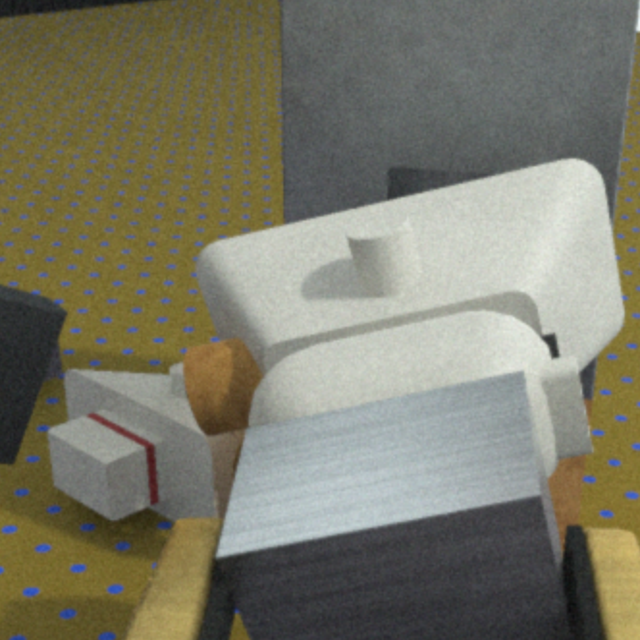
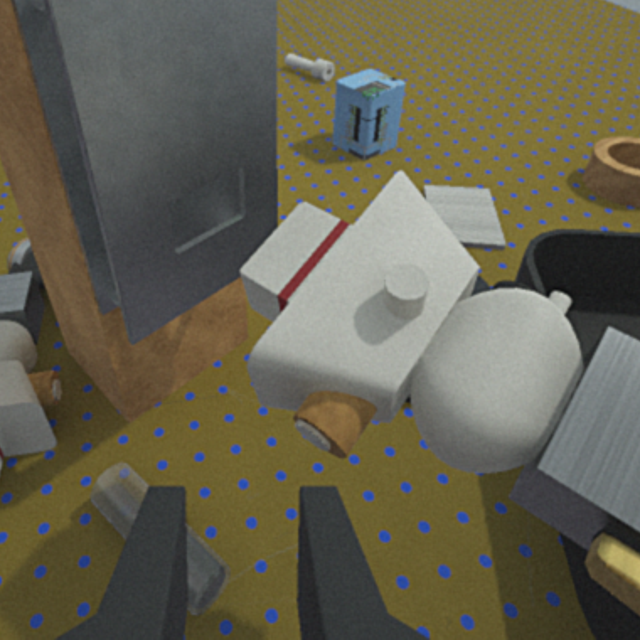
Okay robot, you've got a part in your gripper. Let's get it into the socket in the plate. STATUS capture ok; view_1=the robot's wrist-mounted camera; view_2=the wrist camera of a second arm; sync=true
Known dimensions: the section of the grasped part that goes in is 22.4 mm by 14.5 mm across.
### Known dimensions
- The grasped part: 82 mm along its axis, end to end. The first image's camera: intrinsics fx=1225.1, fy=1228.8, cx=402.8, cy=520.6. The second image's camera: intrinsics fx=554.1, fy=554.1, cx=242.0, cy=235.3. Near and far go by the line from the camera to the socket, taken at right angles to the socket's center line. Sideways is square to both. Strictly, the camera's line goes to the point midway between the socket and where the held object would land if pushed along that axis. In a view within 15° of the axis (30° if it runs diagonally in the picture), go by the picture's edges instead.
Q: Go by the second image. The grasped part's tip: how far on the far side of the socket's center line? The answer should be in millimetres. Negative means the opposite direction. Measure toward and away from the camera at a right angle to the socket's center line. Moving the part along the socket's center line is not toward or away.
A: -5.1
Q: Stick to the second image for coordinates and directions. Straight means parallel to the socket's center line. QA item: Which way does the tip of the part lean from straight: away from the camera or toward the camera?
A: The tip leans 8.6° toward the camera.
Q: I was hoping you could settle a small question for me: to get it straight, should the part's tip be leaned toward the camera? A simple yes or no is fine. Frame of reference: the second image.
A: No
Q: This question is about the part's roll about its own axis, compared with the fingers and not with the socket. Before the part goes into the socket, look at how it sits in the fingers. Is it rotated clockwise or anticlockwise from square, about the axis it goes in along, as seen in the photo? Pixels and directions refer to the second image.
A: It's rotated anticlockwise from square.
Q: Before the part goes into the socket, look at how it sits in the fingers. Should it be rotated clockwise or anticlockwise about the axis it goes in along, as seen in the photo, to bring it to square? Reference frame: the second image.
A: It should be rotated clockwise.
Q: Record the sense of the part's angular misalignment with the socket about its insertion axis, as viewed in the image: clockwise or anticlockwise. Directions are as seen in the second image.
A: anticlockwise
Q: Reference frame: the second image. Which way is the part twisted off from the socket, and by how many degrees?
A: Counterclockwise, 15.3°
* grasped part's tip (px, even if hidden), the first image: [412, 249]
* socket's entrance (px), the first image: [458, 221]
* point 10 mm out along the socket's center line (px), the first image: [451, 240]
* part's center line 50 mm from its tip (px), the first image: [407, 429]
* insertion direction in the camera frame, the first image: [0.15, -0.49, 0.86]
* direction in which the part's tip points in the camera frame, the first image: [0.02, -0.57, 0.82]
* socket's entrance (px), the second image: [210, 210]
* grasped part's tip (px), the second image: [274, 253]
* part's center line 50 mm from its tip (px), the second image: [497, 380]
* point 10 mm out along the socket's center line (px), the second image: [235, 226]
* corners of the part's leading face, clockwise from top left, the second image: [300, 202], [304, 239], [249, 304], [239, 270]
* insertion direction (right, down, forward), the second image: [-0.67, -0.43, 0.60]
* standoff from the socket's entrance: 27.5 mm
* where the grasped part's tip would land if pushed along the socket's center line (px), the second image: [197, 203]
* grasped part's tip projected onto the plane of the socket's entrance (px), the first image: [437, 197]
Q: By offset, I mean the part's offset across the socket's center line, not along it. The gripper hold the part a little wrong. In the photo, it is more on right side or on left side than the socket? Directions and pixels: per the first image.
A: Left side
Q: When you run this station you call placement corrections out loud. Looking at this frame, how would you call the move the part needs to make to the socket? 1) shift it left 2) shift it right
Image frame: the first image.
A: 2
